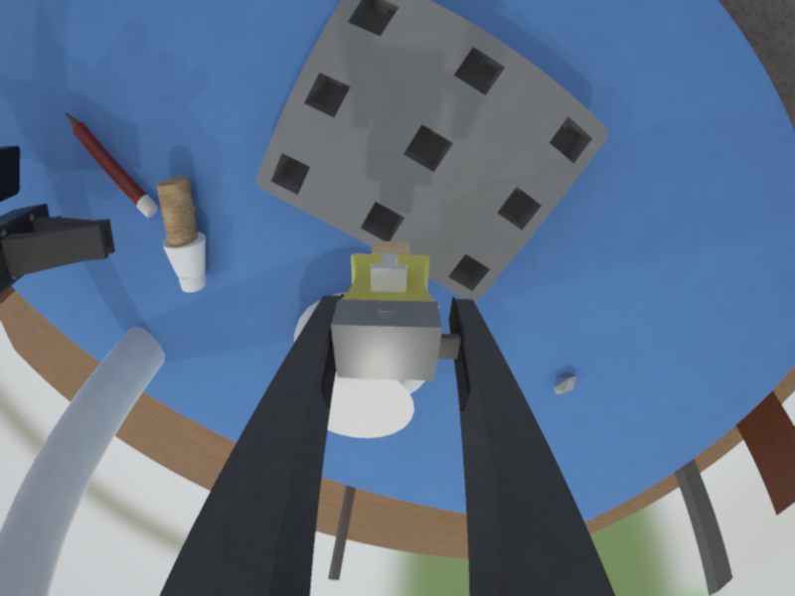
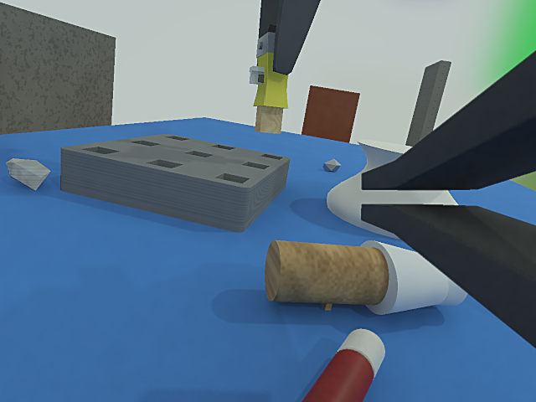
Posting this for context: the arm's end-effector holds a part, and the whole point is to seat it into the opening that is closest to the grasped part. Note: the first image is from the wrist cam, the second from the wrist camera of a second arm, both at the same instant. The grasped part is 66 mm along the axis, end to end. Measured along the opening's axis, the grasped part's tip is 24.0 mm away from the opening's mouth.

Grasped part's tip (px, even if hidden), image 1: [391, 256]
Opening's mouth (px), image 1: [382, 222]
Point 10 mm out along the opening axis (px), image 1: [379, 230]
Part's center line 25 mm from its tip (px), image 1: [389, 283]
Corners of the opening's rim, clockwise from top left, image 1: [375, 201], [404, 217], [388, 243], [360, 228]
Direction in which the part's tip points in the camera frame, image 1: [0.00, -0.53, 0.85]
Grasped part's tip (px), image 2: [267, 132]
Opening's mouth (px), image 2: [255, 165]
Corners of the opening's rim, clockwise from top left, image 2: [241, 164], [248, 161], [269, 166], [264, 169]
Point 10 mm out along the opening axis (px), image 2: [258, 152]
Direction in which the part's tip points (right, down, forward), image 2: [-0.10, 0.97, 0.20]
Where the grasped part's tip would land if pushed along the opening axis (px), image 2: [262, 164]
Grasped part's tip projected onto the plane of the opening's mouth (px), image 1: [396, 235]
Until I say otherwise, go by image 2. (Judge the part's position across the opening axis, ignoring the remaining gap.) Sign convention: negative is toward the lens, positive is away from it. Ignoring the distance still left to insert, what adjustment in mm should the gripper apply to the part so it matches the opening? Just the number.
-8.8
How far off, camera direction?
8.8 mm too far from the camera.
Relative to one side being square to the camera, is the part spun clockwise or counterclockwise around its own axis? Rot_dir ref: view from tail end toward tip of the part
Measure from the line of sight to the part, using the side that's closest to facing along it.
Counterclockwise
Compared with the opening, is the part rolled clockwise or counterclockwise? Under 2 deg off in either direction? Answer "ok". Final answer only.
Counterclockwise
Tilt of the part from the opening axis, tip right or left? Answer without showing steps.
Right
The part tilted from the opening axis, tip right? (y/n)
Yes
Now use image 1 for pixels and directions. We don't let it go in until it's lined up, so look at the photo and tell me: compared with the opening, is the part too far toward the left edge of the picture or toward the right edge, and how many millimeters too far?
Toward the right edge, 8.7 mm
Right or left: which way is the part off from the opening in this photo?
It's off to the right.
